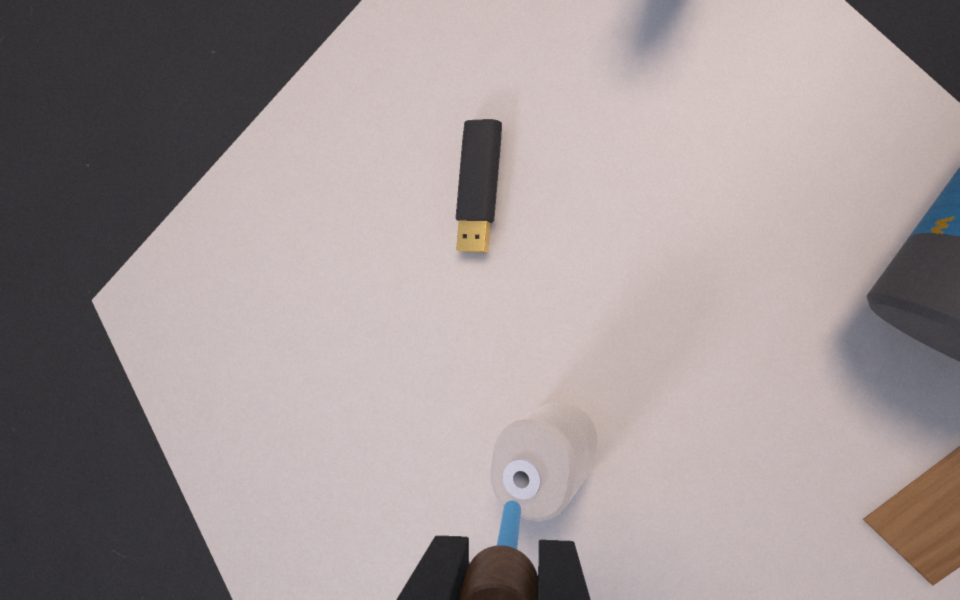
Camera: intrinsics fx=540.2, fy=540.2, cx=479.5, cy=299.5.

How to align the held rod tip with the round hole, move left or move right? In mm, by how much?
Left, 1 mm

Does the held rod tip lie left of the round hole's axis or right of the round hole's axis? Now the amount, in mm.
Right, 1 mm

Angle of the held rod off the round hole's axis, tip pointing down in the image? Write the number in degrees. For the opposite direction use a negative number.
-1

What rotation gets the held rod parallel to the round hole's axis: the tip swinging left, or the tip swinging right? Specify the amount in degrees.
Right, 15°

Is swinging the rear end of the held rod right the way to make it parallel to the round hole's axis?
No

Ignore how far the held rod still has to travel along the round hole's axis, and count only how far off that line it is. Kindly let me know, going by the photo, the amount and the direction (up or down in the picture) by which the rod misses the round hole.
Down, 5 mm

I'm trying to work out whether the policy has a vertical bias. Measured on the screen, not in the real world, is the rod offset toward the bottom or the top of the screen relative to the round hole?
Bottom
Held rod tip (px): [512, 509]
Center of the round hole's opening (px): [521, 479]
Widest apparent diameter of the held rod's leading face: 18 px
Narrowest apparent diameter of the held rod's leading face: 17 px
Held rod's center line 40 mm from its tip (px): [502, 579]
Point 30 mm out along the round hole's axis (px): [484, 512]
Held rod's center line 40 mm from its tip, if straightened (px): [452, 570]
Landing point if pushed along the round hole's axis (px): [524, 496]
